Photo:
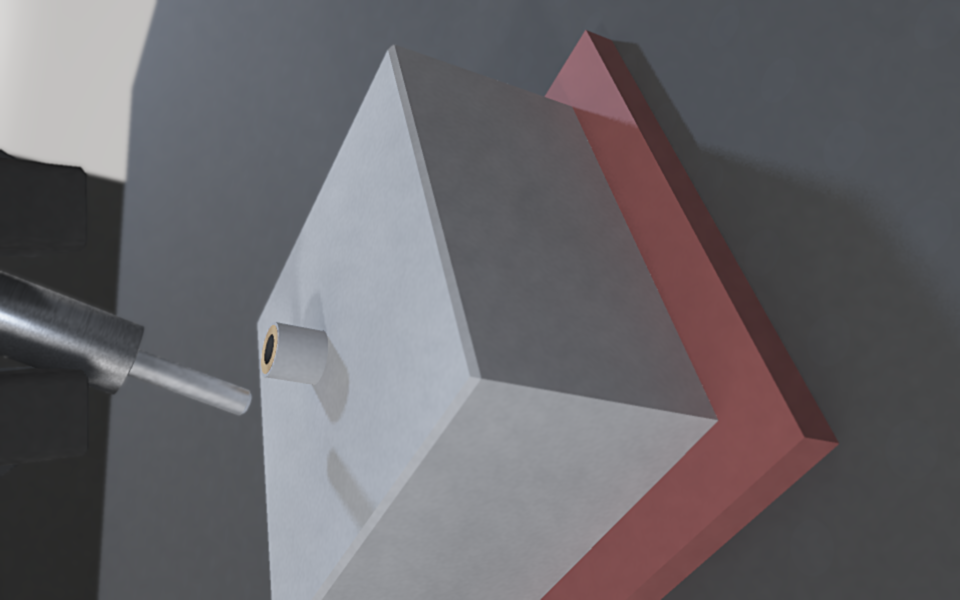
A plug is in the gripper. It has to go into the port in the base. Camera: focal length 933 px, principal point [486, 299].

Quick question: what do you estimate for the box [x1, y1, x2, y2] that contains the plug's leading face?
[243, 395, 251, 412]
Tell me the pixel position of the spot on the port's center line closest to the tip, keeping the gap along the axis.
[258, 347]
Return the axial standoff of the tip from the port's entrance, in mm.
1.6 mm
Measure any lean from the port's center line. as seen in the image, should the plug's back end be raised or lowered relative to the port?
it should be lowered.
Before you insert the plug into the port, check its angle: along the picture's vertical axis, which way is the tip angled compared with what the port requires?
Down
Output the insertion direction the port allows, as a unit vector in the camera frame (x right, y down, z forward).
[0.87, 0.19, 0.46]
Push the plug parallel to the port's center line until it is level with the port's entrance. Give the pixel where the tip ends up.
[257, 405]
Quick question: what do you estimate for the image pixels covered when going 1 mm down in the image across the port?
6.7
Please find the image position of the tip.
[247, 404]
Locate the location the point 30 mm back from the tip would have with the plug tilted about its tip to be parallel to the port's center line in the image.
[26, 372]
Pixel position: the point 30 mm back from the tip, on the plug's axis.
[41, 328]
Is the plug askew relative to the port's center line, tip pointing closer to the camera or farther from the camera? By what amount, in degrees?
0 deg
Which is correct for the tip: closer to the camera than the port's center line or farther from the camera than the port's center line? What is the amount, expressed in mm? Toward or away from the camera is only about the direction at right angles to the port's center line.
Farther, 0.7 mm
